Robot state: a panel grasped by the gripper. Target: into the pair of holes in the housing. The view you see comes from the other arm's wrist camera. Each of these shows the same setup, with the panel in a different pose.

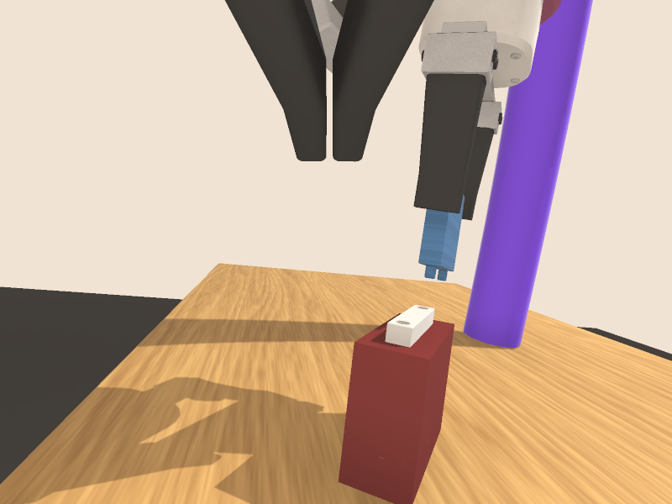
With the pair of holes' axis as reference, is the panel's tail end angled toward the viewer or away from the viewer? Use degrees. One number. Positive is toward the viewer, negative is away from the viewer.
-6.5

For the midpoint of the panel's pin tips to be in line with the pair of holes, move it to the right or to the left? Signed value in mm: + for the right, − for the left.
-9.4

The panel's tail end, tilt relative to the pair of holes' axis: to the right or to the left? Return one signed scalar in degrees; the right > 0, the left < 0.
1.4
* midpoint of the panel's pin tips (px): x=436, y=279
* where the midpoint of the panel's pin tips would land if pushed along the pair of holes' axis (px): x=432, y=305

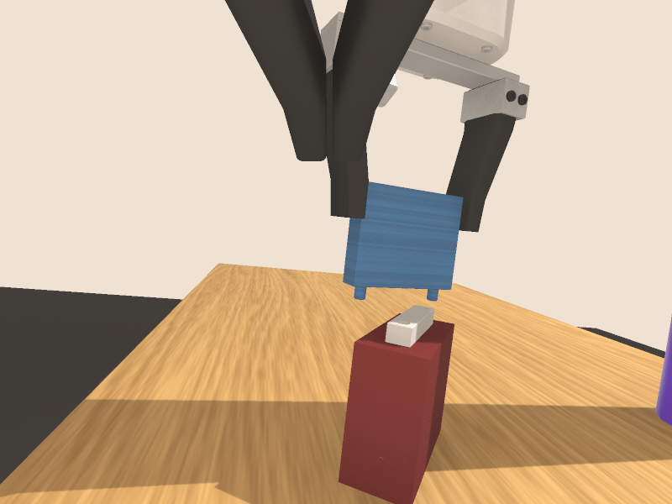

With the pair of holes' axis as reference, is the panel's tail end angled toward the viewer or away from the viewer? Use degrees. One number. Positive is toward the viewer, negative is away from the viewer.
0.0

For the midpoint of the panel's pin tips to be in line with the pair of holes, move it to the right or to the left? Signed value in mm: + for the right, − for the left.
9.0

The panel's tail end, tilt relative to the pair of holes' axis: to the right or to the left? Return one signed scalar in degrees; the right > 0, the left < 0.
0.0
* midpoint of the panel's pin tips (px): x=397, y=299
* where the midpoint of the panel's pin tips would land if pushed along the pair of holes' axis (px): x=395, y=311

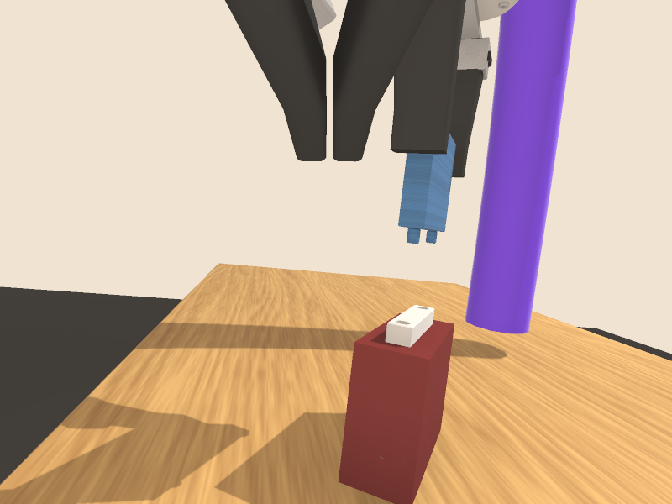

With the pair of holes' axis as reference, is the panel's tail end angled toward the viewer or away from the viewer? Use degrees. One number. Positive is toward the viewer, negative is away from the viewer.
0.0

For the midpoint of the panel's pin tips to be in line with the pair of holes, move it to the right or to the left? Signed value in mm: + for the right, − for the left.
0.0

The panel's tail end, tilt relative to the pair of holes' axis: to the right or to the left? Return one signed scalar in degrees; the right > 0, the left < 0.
0.0
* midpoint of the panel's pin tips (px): x=422, y=243
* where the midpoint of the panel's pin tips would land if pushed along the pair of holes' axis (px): x=413, y=314

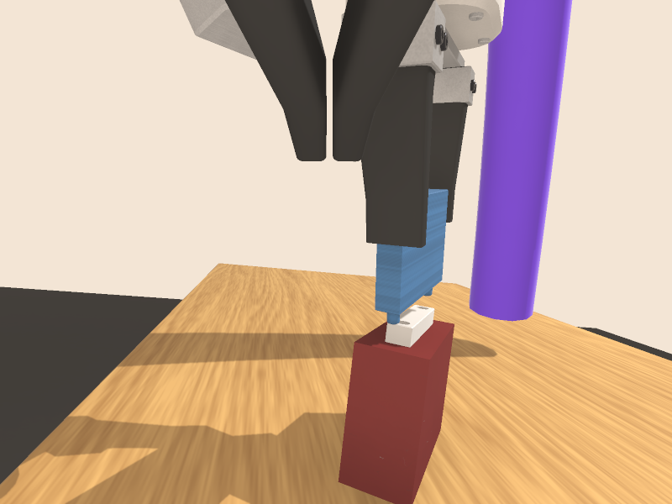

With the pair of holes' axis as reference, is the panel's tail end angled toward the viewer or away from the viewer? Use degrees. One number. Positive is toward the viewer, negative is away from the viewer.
10.0

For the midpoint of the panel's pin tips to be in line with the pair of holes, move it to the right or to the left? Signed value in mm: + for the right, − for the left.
1.5

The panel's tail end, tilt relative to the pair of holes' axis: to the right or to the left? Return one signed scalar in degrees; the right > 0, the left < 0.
-3.8
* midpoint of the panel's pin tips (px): x=411, y=307
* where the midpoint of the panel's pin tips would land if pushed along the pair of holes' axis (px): x=410, y=316

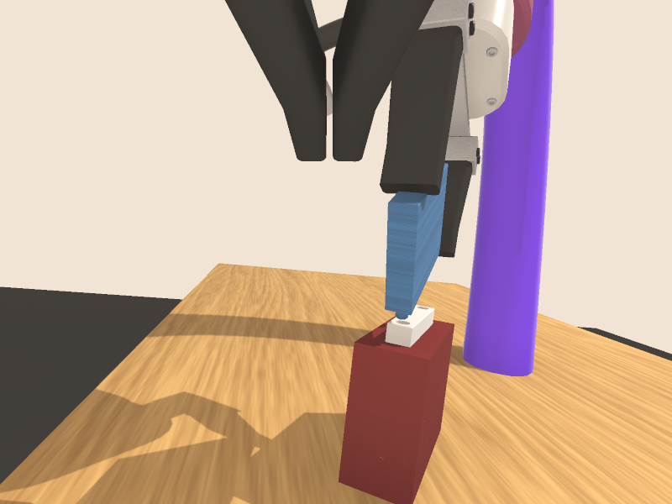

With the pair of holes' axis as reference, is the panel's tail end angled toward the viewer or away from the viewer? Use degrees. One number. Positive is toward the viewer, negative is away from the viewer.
24.7

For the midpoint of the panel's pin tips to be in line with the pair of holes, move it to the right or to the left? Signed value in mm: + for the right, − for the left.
1.1

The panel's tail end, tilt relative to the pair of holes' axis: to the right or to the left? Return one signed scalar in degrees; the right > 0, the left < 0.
-2.5
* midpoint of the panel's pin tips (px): x=414, y=291
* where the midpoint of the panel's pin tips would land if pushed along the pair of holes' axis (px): x=411, y=317

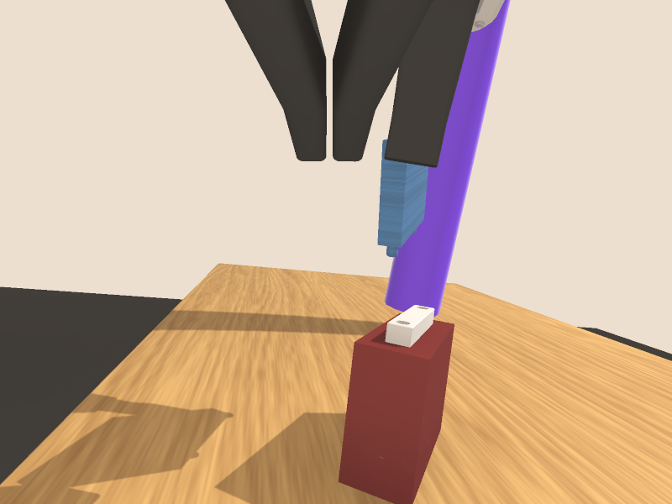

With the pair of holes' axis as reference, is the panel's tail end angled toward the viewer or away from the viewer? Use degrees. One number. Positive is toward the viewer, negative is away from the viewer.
15.7

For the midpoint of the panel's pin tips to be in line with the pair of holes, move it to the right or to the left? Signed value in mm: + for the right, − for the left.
10.3

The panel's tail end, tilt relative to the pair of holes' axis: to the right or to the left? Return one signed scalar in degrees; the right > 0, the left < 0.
-2.4
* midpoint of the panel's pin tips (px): x=402, y=243
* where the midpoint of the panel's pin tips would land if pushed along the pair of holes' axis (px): x=394, y=305

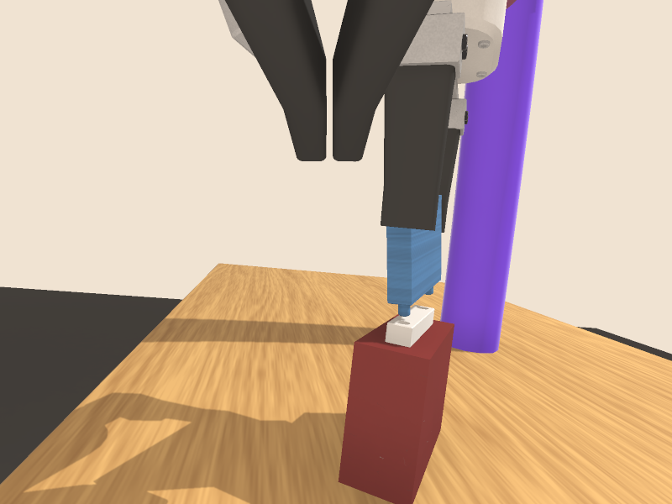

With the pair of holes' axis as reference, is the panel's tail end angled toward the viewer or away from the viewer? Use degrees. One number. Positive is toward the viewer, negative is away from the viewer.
5.4

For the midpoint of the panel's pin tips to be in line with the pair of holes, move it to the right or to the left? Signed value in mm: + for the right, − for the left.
-1.1

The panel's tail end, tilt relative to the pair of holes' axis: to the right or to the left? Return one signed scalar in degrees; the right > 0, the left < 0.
-6.9
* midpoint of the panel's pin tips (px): x=417, y=303
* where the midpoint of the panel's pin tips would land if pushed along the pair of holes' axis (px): x=416, y=312

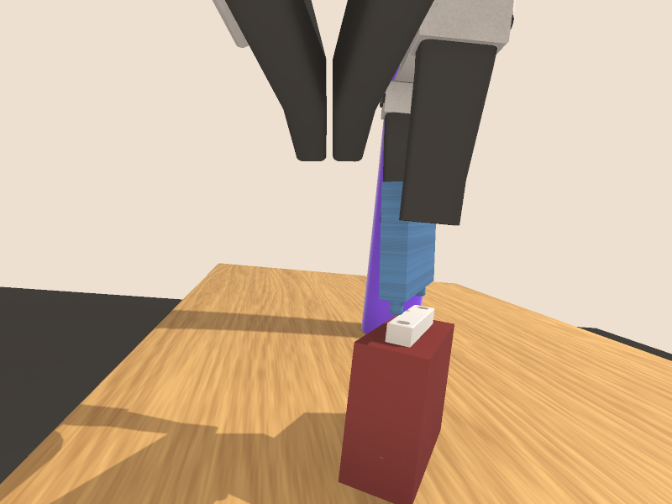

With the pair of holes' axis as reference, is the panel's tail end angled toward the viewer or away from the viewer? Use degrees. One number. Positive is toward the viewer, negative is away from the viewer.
2.5

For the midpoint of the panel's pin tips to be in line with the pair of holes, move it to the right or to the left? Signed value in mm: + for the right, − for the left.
2.7

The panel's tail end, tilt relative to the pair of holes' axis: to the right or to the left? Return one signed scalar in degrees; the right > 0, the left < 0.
-5.0
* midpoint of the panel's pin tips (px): x=409, y=303
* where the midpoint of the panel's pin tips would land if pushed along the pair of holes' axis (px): x=407, y=318
